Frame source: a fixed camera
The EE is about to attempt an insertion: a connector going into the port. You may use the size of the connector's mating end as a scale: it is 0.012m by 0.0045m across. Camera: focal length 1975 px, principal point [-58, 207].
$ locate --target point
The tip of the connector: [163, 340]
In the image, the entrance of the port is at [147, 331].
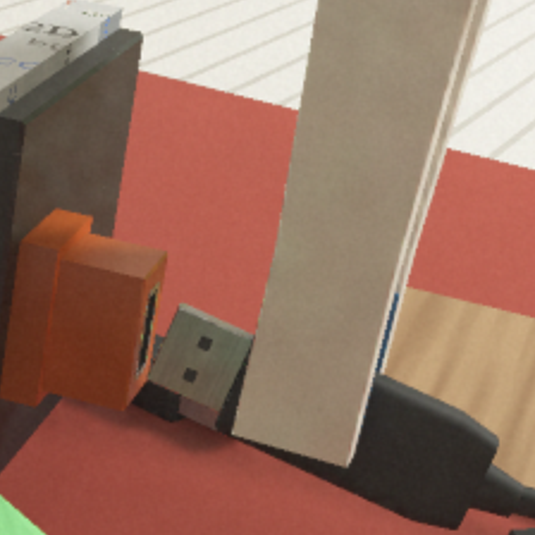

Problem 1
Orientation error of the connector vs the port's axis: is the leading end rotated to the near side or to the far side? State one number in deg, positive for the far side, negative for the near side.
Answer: -10

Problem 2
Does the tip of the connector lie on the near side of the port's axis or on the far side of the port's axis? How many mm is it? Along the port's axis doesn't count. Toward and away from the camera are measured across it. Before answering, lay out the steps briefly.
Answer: Leading end at [163, 340], port at [147, 331]
Gap along the axis ≈ 3.0 mm
Pushed straight in, it lands at [143, 335]
Its miss has a component of 2.2 px to the near side
Scale that way ≈ 1.24 px/mm
Offset = 2.2 / 1.24 = 1.8 mm
Answer: Near side, 1.8 mm

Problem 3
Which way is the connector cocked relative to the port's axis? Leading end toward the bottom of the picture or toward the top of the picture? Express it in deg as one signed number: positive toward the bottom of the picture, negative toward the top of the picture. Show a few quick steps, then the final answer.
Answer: Leading end at [163, 340]
30 mm back along its center line: [351, 426]
If it were straight, that would be at [364, 389]
The difference has a component of 39.2 px toward the bottom of the picture
At about 6.92 px/mm, that's 39.2 / 6.92 = 5.7 mm
Its rear end leans asin(5.7 / 30) = 11° that way, so its leading end points toward the top of the picture
Answer: -11

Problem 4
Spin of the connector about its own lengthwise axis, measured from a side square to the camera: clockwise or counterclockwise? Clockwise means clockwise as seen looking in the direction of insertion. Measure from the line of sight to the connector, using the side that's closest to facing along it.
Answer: Counterclockwise

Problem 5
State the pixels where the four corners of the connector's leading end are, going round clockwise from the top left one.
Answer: [180, 301], [178, 306], [145, 379], [148, 372]

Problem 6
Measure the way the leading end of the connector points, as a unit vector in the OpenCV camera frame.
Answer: [-0.90, -0.41, 0.12]

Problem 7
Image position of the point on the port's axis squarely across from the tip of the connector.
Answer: [166, 335]
